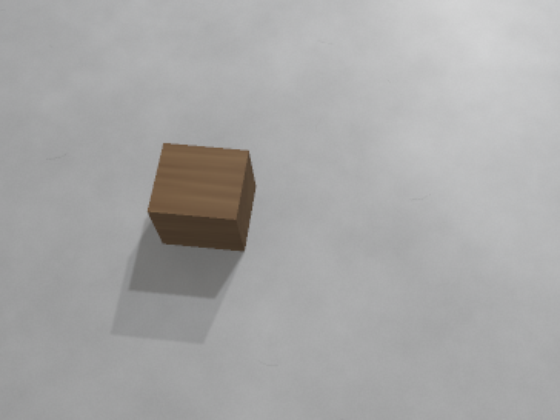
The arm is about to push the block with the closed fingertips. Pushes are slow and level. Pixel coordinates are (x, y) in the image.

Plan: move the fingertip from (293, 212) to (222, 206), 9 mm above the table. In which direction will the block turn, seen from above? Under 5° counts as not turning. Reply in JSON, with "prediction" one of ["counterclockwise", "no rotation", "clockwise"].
{"prediction": "no rotation"}
